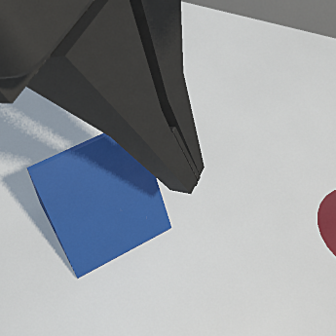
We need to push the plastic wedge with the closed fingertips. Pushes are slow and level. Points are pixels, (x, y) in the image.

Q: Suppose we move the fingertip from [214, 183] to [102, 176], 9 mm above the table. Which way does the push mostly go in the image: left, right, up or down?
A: left

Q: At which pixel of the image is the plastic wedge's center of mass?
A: [99, 195]

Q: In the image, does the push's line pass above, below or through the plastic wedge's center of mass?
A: Above it

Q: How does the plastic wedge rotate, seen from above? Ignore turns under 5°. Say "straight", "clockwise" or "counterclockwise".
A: counterclockwise
